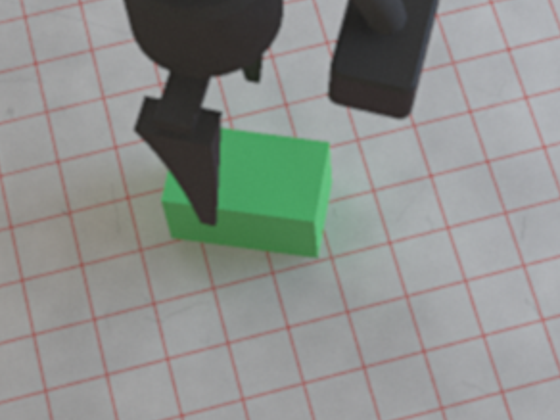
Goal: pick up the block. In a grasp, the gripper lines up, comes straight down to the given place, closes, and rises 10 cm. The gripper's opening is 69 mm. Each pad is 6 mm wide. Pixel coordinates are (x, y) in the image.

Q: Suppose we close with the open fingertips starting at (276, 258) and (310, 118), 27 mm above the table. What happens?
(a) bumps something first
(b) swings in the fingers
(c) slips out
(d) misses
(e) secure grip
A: e
